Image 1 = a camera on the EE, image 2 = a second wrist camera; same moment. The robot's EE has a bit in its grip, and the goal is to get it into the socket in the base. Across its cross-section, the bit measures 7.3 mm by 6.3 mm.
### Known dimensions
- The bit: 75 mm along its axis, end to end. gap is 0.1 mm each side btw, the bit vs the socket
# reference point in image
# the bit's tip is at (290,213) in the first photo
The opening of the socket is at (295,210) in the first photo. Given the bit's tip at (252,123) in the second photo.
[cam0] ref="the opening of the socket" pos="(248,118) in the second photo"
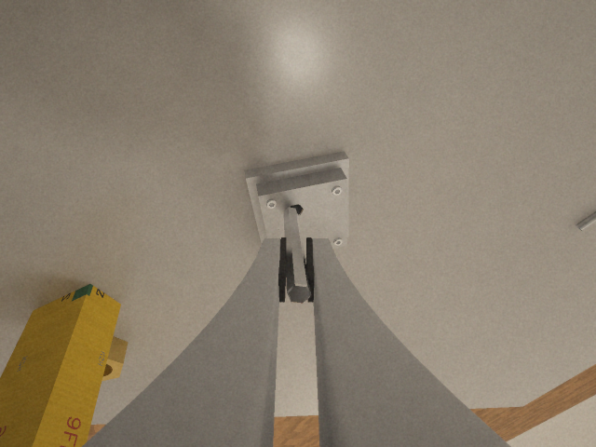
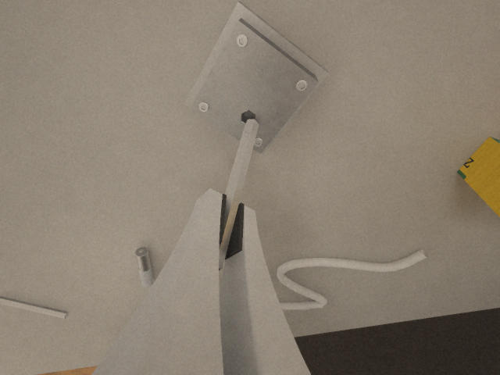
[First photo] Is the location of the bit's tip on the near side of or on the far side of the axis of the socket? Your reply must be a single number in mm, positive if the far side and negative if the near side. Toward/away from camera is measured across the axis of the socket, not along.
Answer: -1
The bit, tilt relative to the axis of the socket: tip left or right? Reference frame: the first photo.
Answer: Right
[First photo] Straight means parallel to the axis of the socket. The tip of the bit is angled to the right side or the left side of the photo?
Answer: It is angled to the right side.
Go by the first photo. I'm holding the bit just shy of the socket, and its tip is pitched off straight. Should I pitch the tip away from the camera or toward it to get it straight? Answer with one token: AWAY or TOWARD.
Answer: TOWARD
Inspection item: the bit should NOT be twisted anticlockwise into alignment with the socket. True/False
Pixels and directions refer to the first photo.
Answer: False
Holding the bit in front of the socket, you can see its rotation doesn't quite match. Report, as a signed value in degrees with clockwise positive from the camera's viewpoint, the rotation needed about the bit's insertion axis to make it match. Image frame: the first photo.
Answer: -18.5 degrees
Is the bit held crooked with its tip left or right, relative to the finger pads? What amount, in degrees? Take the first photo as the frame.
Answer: 2.8 degrees left
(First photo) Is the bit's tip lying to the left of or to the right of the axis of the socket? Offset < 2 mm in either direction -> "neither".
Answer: Left
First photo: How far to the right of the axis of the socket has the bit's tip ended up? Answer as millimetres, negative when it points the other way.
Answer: -3
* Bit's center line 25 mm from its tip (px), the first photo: (292,231)
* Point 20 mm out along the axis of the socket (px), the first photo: (303,237)
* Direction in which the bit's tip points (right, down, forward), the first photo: [-0.05, -0.34, 0.94]
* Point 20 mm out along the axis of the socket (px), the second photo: (244,135)
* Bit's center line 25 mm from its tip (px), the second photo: (241,161)
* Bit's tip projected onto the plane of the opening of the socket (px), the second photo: (252,122)
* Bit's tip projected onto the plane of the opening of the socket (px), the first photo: (290,211)
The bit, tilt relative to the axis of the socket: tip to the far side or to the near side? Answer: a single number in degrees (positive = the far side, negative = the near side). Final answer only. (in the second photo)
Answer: -21.8
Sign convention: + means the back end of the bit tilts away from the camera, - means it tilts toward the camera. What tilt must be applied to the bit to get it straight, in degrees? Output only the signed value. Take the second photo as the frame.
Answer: -21.8
